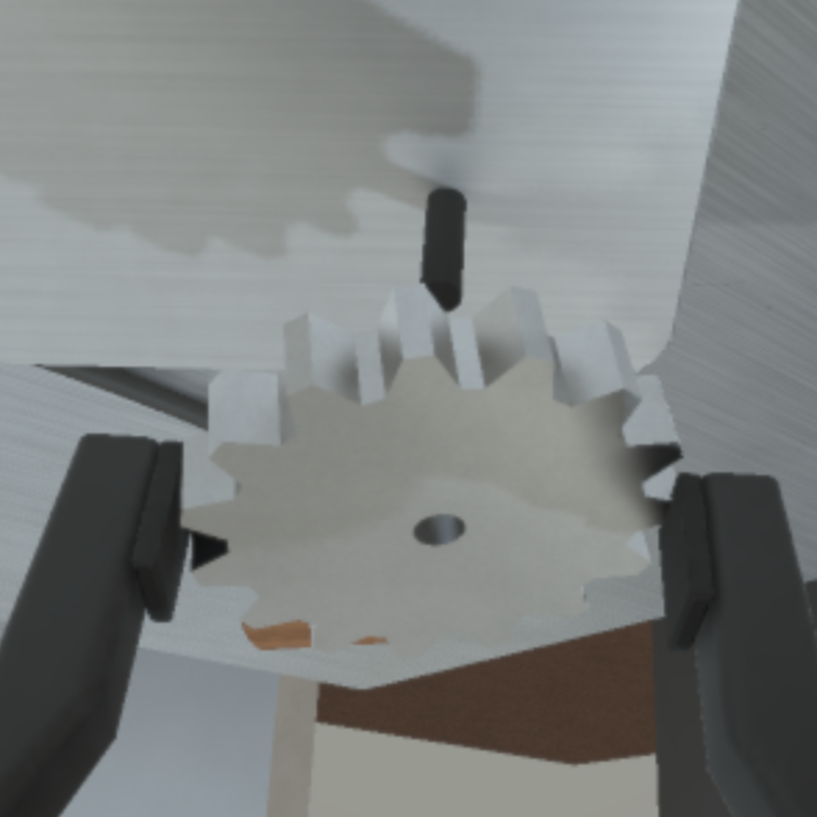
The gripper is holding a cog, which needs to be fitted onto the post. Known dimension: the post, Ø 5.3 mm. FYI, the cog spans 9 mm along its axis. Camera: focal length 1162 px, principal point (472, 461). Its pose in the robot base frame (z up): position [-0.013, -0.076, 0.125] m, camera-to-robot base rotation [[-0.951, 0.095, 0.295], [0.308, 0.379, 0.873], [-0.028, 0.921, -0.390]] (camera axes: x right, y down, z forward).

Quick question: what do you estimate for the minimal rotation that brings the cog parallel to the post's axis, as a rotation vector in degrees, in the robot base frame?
[2, 9, 2]
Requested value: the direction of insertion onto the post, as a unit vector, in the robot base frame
[0.08, 0.25, -0.96]
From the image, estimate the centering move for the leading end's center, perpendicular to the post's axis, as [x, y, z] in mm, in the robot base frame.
[0.2, 0.6, 0.2]
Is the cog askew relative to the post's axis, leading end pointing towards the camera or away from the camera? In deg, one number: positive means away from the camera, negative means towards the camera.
0.9
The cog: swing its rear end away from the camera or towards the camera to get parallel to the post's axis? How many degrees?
0.9° away
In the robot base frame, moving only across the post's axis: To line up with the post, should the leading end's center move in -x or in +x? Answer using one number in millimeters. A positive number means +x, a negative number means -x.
0
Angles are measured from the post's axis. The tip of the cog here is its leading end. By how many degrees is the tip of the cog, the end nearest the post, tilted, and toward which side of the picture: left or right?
9.3° to the left
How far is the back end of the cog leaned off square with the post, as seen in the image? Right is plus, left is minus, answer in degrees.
9.3°
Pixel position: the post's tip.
(440, 297)
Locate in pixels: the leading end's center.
(429, 462)
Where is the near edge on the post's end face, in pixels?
(441, 281)
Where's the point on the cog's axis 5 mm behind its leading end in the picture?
(434, 499)
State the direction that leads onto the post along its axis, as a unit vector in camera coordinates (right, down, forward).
[0.03, -0.78, 0.62]
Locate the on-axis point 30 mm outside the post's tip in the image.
(427, 494)
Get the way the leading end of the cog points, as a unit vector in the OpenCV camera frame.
[-0.13, -0.77, 0.62]
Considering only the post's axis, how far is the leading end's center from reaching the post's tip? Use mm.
26 mm
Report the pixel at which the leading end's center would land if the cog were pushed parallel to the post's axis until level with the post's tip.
(440, 293)
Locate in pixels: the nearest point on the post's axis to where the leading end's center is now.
(429, 466)
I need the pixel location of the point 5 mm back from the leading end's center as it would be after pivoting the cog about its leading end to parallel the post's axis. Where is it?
(427, 499)
